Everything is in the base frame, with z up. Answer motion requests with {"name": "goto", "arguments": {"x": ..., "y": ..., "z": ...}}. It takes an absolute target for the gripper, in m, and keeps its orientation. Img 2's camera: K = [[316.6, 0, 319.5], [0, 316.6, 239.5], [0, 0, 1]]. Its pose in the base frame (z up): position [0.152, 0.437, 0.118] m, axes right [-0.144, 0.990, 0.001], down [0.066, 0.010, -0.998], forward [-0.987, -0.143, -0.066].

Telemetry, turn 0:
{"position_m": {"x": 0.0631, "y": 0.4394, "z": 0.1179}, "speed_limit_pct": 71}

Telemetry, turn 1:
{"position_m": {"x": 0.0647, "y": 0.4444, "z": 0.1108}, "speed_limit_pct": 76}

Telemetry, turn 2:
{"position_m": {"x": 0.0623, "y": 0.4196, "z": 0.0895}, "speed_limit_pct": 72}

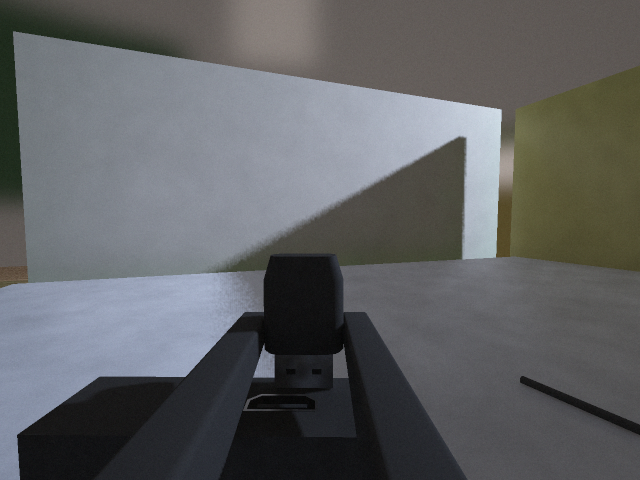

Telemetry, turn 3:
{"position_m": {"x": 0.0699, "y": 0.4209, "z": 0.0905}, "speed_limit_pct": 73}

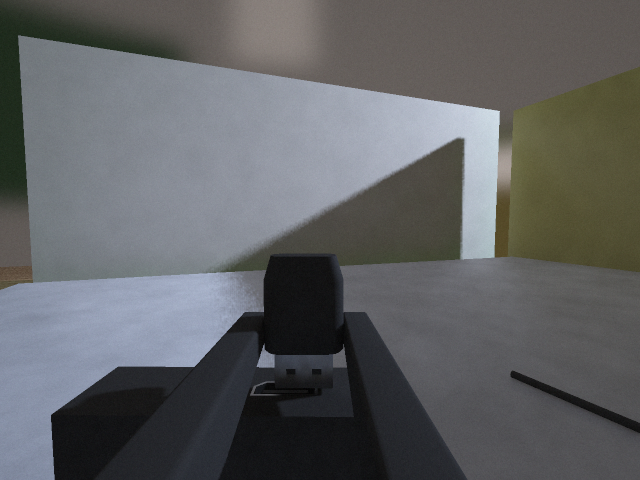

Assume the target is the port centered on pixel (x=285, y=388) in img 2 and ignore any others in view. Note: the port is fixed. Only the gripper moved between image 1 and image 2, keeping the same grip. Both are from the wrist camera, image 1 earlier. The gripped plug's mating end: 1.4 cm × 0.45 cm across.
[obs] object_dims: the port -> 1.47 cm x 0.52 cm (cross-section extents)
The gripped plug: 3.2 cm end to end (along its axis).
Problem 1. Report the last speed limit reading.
73%

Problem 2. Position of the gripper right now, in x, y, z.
{"x": 0.0699, "y": 0.4209, "z": 0.0905}

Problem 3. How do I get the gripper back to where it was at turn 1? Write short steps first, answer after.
Now at {"x": 0.0699, "y": 0.4209, "z": 0.0905}
Move by {"x": -0.0052, "y": 0.0235, "z": 0.0203}
x: 0.0699 - 0.0052 = 0.0647
y: 0.4209 + 0.0235 = 0.4444
z: 0.0905 + 0.0203 = 0.1108
So: {"name": "goto", "arguments": {"x": 0.0647, "y": 0.4444, "z": 0.1108}}

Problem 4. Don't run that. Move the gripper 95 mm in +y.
{"name": "goto", "arguments": {"x": 0.0699, "y": 0.5159, "z": 0.0905}}
